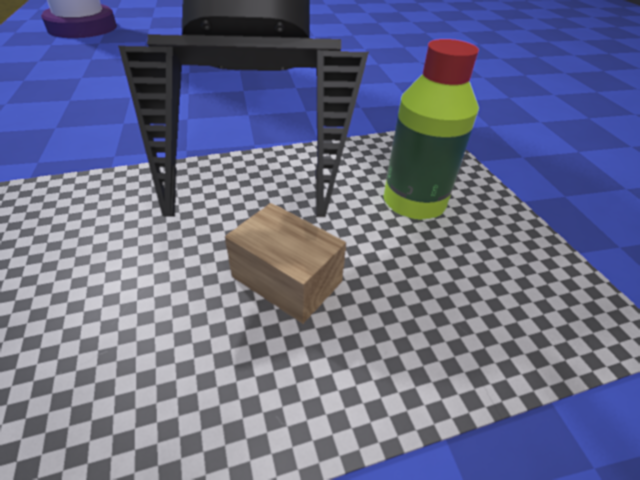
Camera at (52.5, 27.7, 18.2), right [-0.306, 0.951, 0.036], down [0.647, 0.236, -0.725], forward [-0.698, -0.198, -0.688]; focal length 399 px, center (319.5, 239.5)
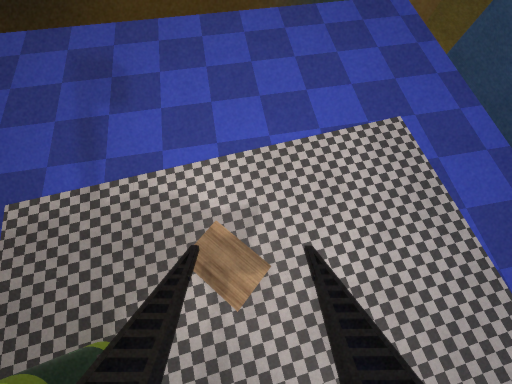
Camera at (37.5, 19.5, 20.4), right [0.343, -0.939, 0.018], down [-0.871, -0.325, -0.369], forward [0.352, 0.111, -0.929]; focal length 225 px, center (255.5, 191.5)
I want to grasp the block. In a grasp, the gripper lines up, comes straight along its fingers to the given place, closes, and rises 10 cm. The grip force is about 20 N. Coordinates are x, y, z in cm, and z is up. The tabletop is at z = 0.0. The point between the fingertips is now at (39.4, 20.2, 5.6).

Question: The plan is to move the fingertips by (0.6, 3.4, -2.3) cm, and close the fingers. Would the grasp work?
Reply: No.

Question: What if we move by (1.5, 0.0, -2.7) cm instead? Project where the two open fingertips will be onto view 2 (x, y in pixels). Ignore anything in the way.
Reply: (215, 233) and (301, 233)

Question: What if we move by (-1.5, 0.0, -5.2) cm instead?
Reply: (205, 272) and (286, 272)

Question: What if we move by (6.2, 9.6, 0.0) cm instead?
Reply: (122, 130) and (209, 130)

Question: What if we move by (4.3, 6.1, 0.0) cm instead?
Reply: (149, 163) and (240, 164)

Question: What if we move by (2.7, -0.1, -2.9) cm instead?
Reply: (222, 221) and (307, 221)

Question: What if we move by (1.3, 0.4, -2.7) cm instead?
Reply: (208, 234) and (295, 234)
